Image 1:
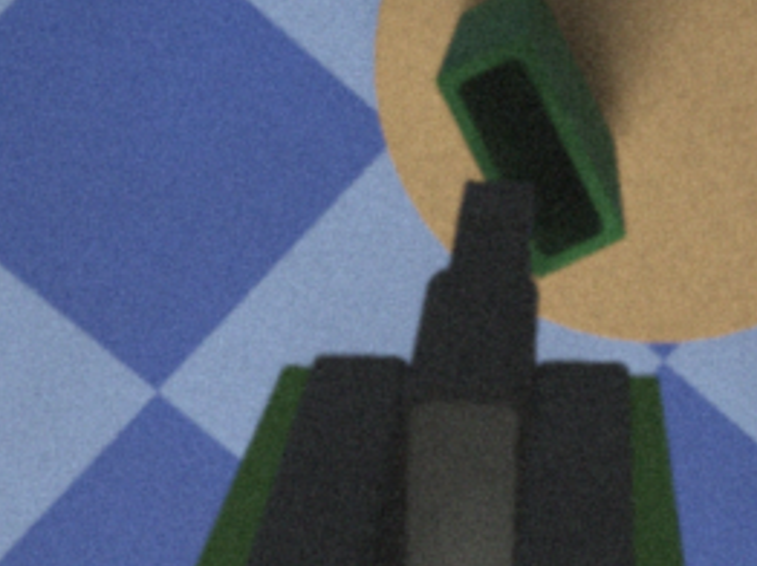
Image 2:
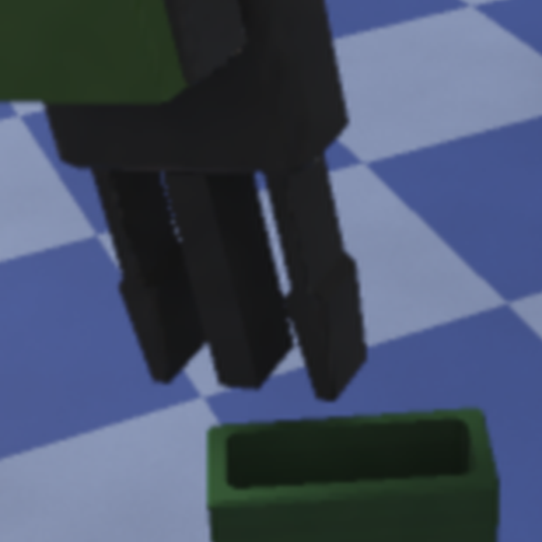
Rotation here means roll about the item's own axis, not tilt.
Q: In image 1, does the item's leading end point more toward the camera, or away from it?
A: Away

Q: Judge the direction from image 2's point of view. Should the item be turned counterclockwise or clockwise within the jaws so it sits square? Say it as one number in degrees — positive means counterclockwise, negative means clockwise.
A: 0
